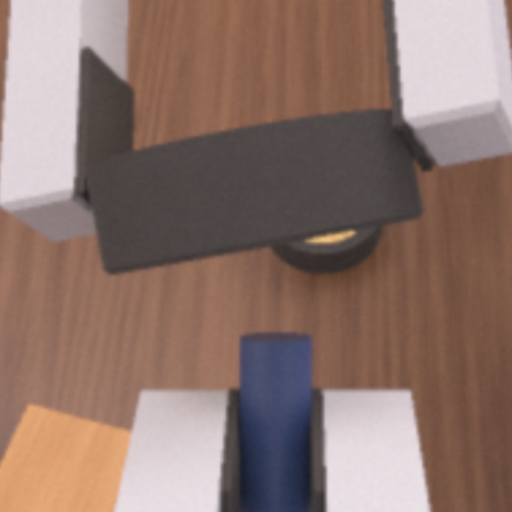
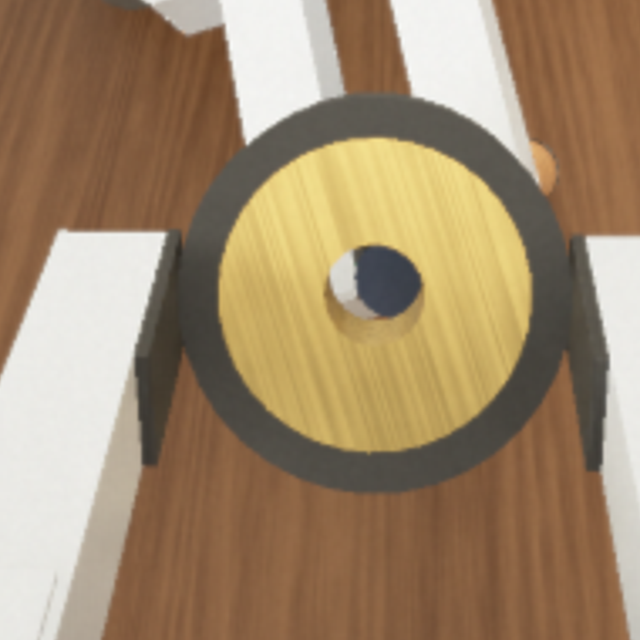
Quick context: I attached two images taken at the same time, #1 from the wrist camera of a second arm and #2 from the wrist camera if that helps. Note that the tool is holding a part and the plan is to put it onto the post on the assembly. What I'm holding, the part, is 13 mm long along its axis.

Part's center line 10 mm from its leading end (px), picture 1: (250,166)
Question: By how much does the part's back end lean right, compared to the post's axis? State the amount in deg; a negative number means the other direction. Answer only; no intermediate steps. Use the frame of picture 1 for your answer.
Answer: -10
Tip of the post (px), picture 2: (392,278)
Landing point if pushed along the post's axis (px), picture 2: (397,258)
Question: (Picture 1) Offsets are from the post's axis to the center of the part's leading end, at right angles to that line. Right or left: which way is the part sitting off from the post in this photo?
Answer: left
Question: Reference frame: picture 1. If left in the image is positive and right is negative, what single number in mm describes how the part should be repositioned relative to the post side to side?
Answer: -1.3 mm
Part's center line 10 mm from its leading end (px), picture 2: (375,289)
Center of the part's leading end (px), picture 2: (376,274)
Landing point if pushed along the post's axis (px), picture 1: (265,339)
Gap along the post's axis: 11.4 mm
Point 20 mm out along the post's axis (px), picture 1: (275,176)
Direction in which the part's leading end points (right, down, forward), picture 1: [0.18, 0.98, -0.02]
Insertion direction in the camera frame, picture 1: [0.00, 1.00, 0.04]
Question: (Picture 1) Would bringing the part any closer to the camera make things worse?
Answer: Yes
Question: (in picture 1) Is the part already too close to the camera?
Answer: Yes
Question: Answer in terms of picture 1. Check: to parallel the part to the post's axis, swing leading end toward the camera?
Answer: No
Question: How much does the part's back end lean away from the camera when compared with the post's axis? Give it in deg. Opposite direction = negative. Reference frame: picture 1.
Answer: 4
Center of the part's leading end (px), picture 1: (265,246)
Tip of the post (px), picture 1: (275,336)
